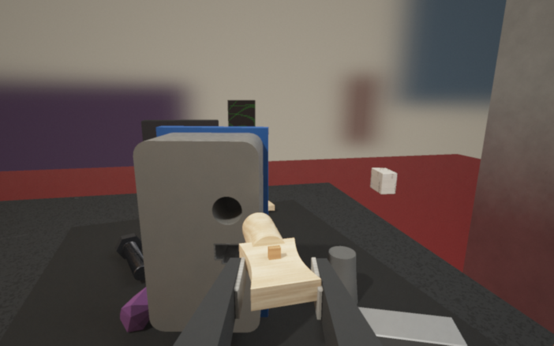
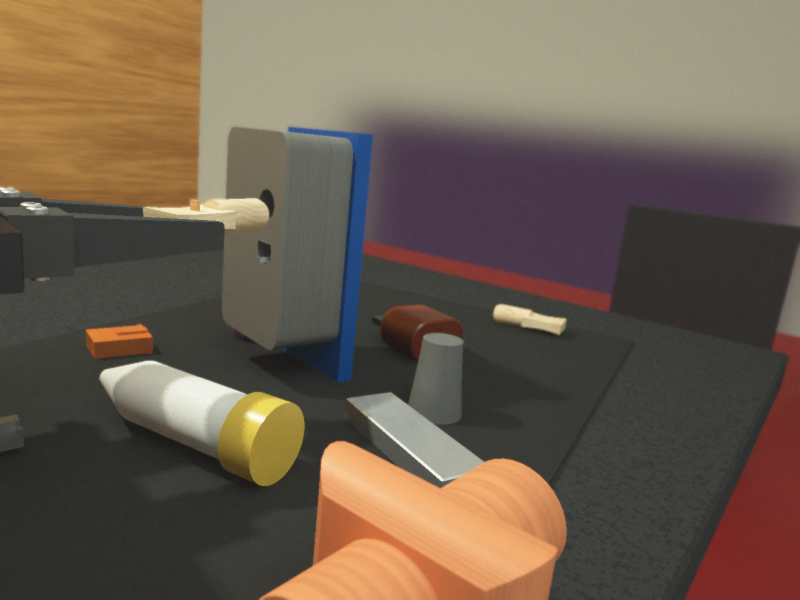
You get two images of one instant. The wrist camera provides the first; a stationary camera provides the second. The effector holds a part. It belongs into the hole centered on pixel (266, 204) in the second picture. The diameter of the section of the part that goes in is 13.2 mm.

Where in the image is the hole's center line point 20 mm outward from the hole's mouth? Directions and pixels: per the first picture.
(218, 229)
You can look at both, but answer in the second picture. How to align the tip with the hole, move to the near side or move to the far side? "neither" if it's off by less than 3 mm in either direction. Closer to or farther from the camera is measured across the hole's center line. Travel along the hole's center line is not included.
Far side
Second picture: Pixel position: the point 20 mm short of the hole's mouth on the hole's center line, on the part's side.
(224, 204)
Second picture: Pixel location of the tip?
(260, 214)
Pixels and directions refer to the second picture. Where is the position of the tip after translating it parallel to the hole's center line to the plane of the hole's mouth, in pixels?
(282, 214)
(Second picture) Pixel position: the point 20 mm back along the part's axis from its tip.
(222, 216)
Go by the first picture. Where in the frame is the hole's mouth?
(227, 210)
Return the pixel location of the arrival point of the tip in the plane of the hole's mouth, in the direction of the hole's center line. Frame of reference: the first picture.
(258, 215)
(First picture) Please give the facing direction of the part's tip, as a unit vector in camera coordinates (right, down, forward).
[-0.23, -0.23, 0.95]
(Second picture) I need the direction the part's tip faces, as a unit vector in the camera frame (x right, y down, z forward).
[0.59, -0.15, 0.79]
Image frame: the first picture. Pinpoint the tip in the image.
(256, 224)
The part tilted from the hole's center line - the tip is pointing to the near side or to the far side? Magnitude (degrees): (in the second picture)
14° to the far side
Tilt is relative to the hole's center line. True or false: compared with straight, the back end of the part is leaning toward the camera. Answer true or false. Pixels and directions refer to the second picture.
true
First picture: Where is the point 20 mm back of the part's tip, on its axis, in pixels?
(266, 247)
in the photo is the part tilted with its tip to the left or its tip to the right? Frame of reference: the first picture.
left
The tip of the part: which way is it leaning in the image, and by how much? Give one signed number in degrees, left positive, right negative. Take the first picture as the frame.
14°
